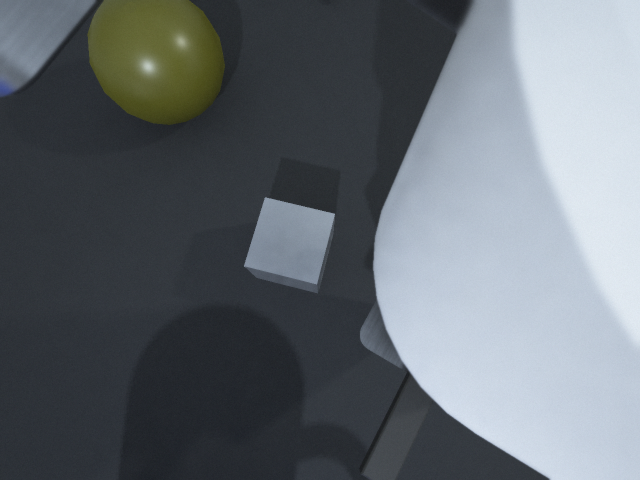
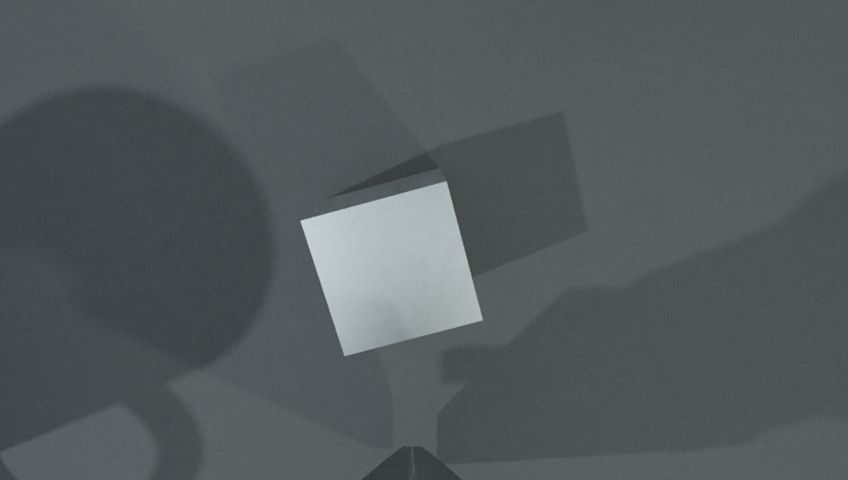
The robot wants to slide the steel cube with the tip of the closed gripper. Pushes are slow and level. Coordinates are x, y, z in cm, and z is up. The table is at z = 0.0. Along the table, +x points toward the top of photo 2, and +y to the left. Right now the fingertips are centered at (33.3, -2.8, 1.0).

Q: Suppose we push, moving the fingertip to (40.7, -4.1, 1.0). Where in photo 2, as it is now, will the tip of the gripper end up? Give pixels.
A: (458, 226)

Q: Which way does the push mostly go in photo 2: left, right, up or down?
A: up

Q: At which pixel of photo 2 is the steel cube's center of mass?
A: (396, 253)

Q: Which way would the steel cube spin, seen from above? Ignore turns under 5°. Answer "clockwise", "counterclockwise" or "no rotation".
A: counterclockwise
